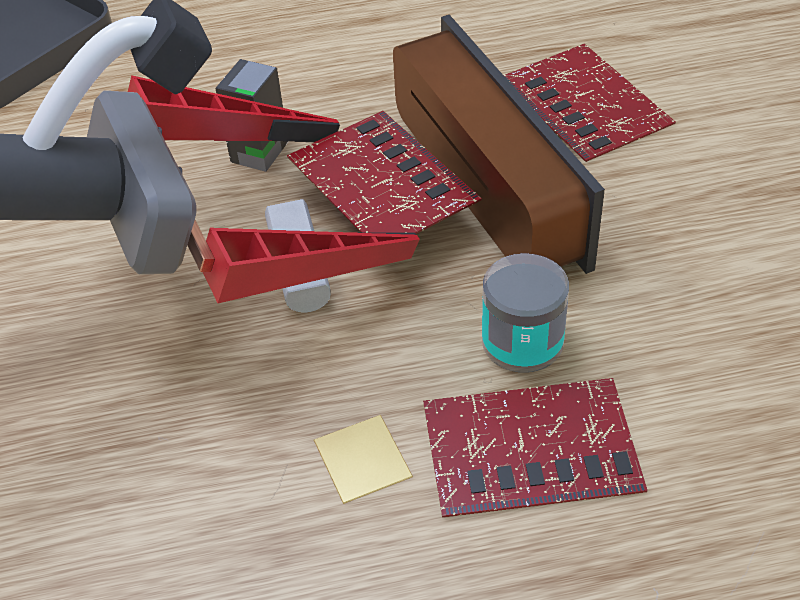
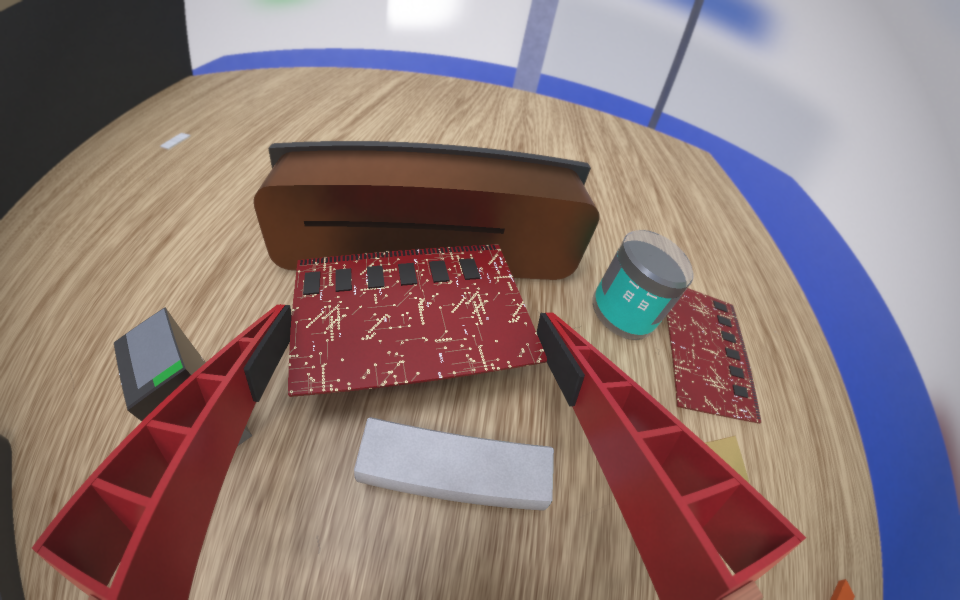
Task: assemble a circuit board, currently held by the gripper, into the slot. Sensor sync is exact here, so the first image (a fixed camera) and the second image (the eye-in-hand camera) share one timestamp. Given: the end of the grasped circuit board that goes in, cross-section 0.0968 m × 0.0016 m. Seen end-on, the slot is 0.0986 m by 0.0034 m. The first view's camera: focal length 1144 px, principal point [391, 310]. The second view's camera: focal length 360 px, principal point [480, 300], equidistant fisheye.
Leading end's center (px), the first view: [430, 153]
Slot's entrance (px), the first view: [448, 139]
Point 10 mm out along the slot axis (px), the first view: [432, 144]
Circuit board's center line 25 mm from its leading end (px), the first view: [394, 170]
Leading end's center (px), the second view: [400, 251]
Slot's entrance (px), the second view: [403, 225]
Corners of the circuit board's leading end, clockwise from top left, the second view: [302, 259], [493, 244], [492, 246], [303, 261]
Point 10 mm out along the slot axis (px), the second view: [401, 239]
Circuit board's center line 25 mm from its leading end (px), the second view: [406, 291]
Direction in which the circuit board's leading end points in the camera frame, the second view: [-0.25, -0.76, 0.60]
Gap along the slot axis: 11 mm
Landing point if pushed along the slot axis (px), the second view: [401, 236]
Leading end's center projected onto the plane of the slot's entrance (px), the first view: [447, 147]

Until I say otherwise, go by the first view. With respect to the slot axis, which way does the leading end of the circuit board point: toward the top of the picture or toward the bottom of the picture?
Up

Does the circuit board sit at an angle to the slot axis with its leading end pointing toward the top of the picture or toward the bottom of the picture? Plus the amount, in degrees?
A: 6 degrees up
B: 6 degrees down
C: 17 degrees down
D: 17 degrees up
A

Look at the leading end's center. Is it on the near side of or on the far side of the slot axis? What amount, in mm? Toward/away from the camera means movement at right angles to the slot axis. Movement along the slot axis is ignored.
5 mm to the far side

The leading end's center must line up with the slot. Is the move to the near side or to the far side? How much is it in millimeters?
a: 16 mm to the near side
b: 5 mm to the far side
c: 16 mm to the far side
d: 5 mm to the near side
d

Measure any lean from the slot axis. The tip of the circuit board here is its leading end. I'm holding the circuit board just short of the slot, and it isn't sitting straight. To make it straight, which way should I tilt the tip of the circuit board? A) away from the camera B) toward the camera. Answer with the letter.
B

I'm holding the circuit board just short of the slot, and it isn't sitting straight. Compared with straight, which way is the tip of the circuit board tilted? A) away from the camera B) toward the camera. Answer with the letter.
A
